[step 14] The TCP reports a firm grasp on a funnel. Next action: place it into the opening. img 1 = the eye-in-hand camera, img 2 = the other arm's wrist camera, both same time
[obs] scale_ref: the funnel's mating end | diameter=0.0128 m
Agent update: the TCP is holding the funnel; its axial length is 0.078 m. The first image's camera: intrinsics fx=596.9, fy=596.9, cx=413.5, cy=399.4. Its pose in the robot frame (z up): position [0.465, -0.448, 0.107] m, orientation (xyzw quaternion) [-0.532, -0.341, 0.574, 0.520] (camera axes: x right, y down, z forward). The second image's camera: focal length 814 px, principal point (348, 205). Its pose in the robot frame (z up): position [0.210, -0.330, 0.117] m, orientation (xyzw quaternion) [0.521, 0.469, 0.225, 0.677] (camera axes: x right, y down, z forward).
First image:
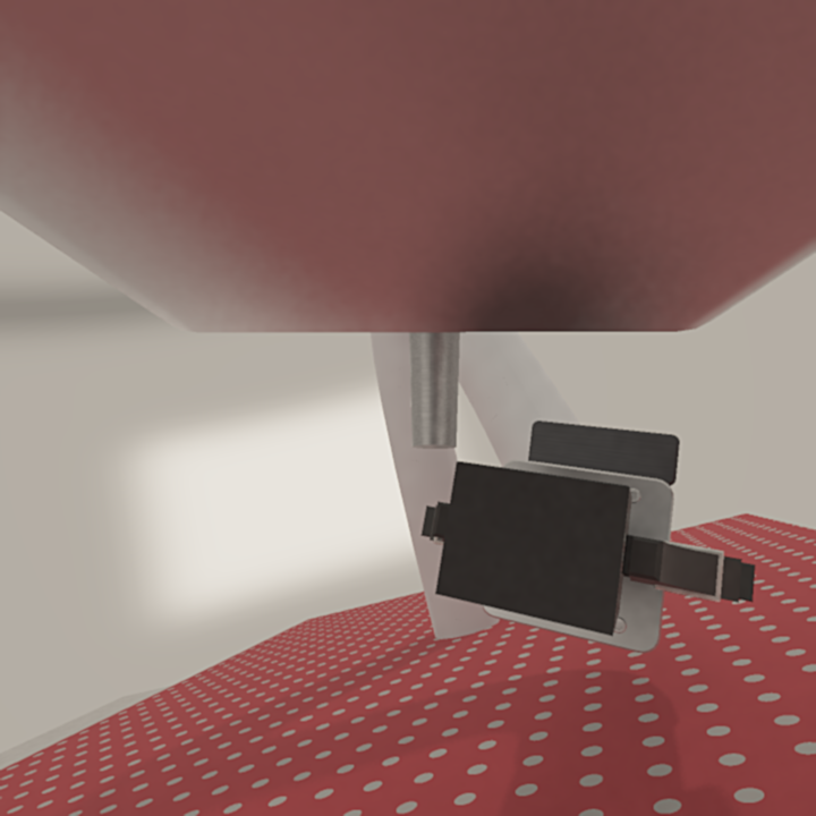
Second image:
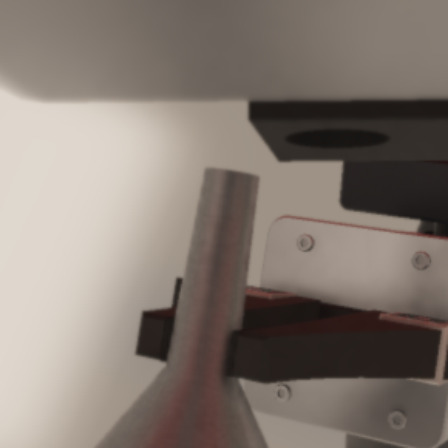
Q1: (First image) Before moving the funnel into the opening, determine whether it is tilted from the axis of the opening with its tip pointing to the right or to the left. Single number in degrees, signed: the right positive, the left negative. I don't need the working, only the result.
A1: 9
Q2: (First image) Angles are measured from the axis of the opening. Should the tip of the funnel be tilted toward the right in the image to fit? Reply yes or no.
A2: no
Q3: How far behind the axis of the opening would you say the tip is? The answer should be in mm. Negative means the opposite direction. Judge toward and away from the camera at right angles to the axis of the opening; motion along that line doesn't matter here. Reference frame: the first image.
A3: -12
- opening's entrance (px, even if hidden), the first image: (532, 478)
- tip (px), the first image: (434, 446)
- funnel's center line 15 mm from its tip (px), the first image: (434, 383)
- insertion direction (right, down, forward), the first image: [-0.17, 0.97, -0.15]
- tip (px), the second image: (232, 172)
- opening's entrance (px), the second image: (337, 139)
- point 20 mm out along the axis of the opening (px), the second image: (338, 261)
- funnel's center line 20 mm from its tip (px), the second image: (215, 279)
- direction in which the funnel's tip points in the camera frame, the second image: [0.15, -0.99, 0.05]
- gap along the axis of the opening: 3 mm
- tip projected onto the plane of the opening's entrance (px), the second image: (232, 157)
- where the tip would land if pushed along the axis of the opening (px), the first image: (432, 458)
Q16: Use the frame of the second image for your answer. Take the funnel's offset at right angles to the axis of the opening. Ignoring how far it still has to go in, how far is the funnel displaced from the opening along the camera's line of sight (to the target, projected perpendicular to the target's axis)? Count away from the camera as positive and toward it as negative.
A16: +20 mm
